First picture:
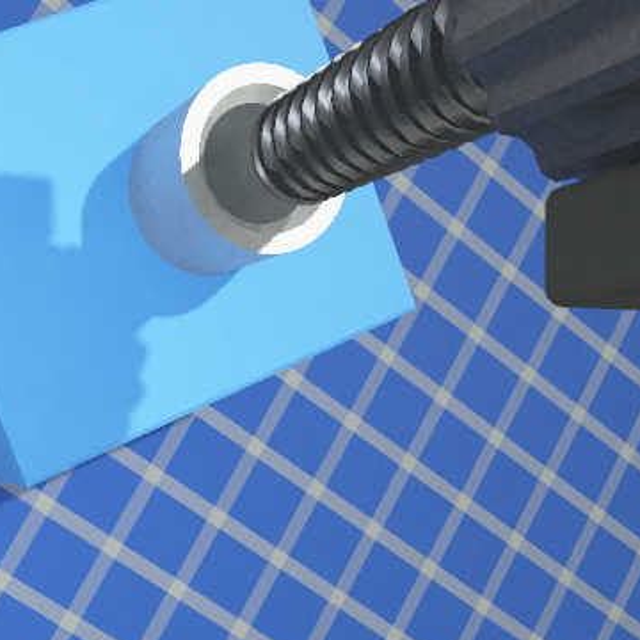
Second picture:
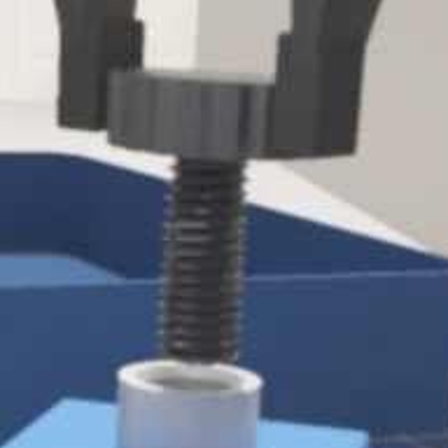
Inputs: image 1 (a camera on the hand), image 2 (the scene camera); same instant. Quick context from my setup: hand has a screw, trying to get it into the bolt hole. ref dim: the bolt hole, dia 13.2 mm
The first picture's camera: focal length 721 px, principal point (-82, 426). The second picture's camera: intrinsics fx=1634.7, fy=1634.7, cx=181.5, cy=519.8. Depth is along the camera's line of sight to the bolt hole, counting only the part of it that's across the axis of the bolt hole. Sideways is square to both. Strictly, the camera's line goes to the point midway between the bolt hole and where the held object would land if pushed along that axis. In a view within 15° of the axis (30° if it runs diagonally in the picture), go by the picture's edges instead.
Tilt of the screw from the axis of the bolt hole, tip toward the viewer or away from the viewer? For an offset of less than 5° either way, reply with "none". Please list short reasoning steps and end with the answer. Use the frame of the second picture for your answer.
If it were straight, the screw would be seen about 78° from end-on
It's seen about 78° from end-on
Its rear end leans 78 - 78 = 0°
Answer: none
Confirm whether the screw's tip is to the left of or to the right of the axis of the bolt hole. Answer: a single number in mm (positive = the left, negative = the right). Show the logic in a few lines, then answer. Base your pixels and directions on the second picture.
Tip at (197, 357), bolt hole at (190, 377)
Gap along the axis ≈ 2.8 mm
Pushed straight in, it lands at (196, 376)
Its miss has a component of 6.5 px to the right
Scale that way ≈ 6.95 px/mm
Offset = 6.5 / 6.95 = 0.9 mm
Answer: -0.9
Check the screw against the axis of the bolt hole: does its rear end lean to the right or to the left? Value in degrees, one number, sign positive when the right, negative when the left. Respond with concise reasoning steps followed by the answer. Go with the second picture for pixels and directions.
Tip at (197, 357)
30 mm back along its center line: (210, 144)
If it were straight, that would be at (210, 144)
The difference has a component of 0.0 px to the left
At about 7.24 px/mm, that's 0.0 / 7.24 = 0.0 mm
Its rear end leans asin(0.0 / 30) = 0° that way
Answer: 0
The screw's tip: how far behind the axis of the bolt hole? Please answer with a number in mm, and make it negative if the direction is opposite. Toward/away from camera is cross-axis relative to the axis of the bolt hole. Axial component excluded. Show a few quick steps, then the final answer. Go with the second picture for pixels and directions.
The second picture: tip at (197, 357), bolt hole at (190, 377)
The first picture: tip at (297, 151), bolt hole at (266, 158)
Let g be the gap along the axis, d the offset away from the second picture's camera, and s the offset to the right in the second picture
s ≈ 0.9 mm
In the second picture it looks 3.0 mm out along the axis: 0.97 g + 0.23 d = 3.0
In the first picture it looks 2.7 mm out along the axis: 0.66 g + 0.75 d + 0.07 s = 2.7
Solving: g = 2.9 mm, d = 1.0 mm
Answer: +1.0
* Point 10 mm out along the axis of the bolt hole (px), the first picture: (338, 119)
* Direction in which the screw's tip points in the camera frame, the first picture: [-0.20, 0.00, 0.98]
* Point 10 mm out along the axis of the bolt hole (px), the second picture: (194, 308)
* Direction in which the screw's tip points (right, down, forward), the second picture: [-0.06, 0.95, 0.31]
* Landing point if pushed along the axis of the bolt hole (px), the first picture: (278, 161)
